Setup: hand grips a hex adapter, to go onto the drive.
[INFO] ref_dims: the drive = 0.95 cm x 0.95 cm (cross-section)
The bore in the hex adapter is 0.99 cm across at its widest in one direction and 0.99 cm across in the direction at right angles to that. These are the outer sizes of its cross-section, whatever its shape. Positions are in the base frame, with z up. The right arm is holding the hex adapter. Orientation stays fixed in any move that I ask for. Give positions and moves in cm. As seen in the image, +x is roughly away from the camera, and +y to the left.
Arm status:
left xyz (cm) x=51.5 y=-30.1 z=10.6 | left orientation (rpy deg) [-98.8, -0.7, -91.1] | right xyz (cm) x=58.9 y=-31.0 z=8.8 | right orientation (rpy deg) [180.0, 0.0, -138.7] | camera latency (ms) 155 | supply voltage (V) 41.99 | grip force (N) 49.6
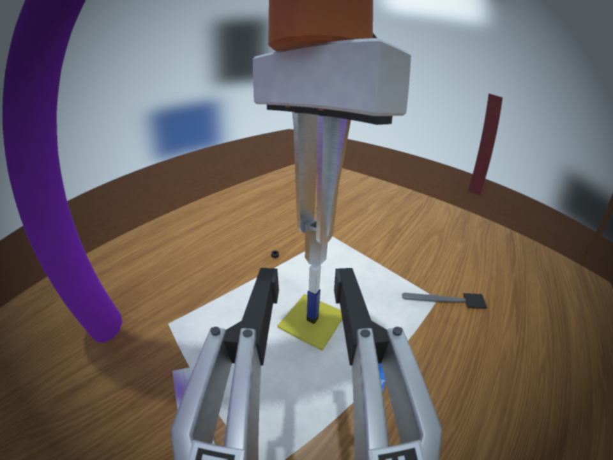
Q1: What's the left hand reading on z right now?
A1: 10.6
